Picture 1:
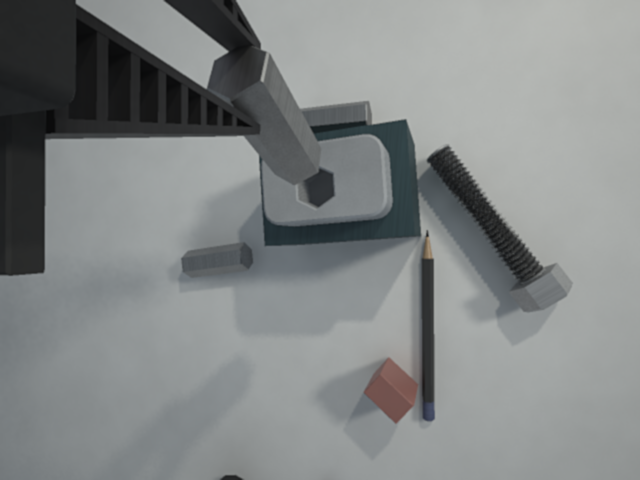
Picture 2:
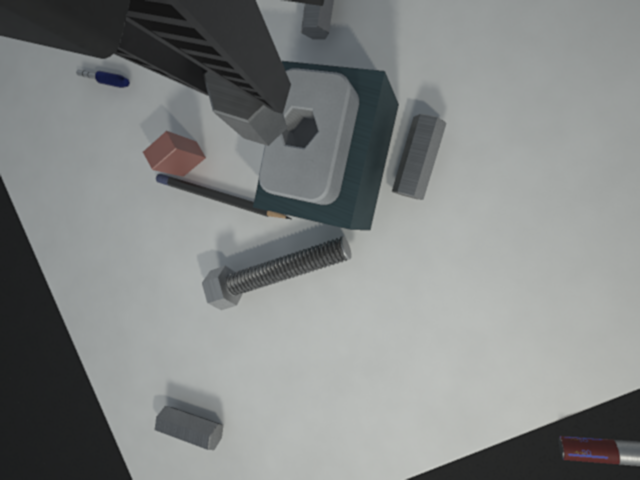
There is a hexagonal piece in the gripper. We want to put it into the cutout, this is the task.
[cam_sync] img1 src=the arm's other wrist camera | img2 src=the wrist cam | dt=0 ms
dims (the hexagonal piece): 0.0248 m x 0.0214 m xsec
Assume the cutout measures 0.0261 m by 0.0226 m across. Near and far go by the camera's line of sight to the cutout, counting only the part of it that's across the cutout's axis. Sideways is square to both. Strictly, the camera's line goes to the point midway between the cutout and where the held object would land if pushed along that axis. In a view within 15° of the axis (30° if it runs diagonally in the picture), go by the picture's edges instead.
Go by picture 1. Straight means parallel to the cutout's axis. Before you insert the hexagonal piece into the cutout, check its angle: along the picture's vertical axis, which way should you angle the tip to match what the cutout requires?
Up
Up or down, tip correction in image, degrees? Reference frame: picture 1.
Up 18°
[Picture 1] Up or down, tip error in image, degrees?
Down 18°
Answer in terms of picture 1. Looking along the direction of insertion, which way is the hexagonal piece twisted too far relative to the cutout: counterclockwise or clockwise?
clockwise
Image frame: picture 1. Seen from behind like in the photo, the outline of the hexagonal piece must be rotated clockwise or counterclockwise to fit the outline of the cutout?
counterclockwise
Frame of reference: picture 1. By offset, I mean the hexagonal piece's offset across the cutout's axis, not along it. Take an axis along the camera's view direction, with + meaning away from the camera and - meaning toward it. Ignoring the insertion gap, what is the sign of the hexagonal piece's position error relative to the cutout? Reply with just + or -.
-
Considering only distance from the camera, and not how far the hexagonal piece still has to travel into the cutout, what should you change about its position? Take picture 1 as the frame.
Move it farther from the camera
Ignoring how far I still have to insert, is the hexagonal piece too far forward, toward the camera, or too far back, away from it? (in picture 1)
It's too far forward.
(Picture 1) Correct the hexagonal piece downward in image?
Yes
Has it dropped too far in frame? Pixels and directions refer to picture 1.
No
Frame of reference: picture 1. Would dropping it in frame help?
Yes
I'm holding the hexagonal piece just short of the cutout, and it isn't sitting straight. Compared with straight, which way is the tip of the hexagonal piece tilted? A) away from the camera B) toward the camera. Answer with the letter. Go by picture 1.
B
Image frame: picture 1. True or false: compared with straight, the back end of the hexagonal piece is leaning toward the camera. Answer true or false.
false
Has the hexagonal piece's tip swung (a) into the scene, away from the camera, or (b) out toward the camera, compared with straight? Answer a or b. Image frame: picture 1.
b
